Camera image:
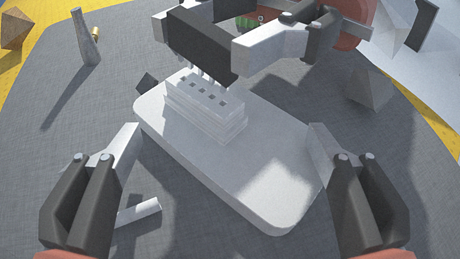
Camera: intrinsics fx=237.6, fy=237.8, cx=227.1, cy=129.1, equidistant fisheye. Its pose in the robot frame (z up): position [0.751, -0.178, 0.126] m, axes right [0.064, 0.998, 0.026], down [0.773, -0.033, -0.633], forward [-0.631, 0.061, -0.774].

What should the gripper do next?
Swing the gripped connector's top 4° left and 12° away from the camera, pivoting on its lower end. Then slide it straight in.
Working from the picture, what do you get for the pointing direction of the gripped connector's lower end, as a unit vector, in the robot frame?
[-0.21, -0.08, -0.97]
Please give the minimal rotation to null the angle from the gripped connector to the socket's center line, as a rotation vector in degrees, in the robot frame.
[5, -12, 0]
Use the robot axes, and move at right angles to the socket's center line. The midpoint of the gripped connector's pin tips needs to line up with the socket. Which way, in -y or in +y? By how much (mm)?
+y, 0.1 mm
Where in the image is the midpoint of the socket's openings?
[202, 89]
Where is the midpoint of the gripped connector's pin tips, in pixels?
[200, 75]
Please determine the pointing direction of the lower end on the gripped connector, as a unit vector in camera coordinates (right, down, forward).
[-0.12, 0.46, 0.88]
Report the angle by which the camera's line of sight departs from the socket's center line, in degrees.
49°
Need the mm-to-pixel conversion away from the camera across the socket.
1.1
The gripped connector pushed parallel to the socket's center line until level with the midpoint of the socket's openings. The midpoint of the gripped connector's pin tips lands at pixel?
[201, 89]
